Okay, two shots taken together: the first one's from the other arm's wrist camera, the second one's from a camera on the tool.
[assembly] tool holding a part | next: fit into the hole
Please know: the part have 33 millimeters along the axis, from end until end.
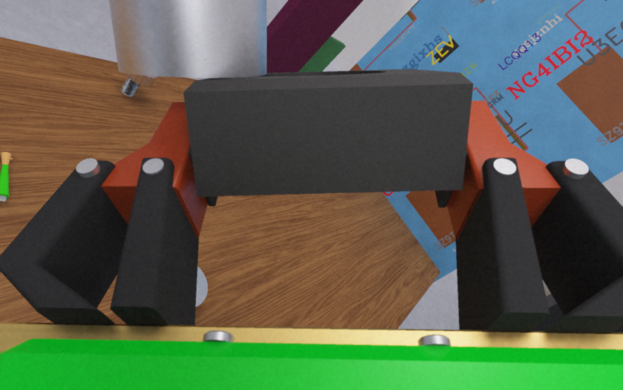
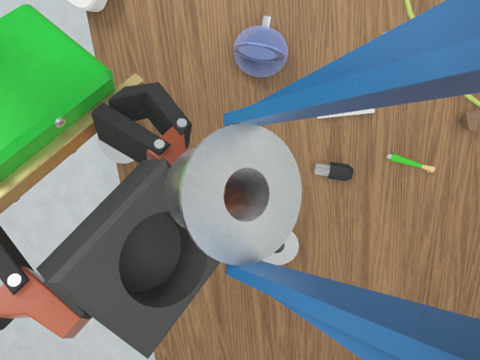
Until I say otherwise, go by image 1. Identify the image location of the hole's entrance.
x=317, y=73

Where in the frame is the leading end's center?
x=196, y=71

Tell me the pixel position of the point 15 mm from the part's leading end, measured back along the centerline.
x=191, y=7

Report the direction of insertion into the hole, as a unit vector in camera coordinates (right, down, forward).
[0.03, 0.95, 0.32]

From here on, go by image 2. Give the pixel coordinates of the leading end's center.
x=205, y=189

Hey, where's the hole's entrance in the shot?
x=166, y=259

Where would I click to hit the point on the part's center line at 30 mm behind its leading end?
x=243, y=194

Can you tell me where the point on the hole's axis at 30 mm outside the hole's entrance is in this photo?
x=204, y=275

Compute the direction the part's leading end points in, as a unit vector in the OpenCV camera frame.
[-0.52, -0.03, 0.85]

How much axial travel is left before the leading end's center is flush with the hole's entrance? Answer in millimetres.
1.6 mm

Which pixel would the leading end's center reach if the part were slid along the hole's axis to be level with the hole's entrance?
x=203, y=189

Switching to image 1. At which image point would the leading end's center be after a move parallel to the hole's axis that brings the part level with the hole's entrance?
x=196, y=77

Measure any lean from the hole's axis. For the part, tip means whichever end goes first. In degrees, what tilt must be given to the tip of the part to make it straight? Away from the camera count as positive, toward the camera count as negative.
-3°

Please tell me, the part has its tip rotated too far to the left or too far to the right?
Too far to the left.

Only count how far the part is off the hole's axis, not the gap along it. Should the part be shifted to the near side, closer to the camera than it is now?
No

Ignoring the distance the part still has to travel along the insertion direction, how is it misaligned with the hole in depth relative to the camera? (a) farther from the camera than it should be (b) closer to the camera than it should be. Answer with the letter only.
b

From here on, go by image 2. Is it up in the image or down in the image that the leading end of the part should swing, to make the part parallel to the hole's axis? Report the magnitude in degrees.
down, 2 deg

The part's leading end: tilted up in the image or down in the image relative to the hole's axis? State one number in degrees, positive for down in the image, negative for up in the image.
-2
